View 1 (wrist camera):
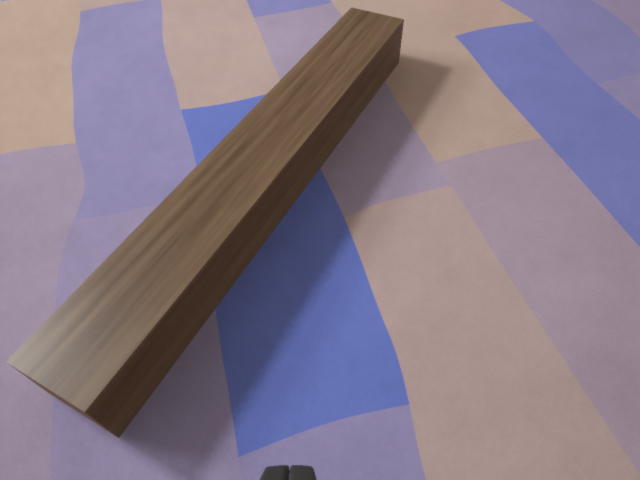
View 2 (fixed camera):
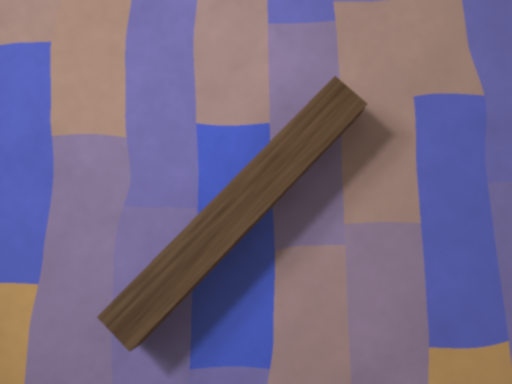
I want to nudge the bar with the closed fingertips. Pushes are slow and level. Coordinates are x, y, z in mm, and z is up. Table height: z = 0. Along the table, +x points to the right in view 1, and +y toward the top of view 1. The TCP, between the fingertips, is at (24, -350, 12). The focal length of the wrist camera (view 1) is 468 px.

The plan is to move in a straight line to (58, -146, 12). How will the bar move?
It slides, and turns counterclockwise by about 10° (seen from above).

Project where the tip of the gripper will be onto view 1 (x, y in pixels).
(373, 32)

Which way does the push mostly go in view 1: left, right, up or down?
up

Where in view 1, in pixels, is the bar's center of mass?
(267, 162)

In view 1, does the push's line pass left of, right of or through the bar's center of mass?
Right of it
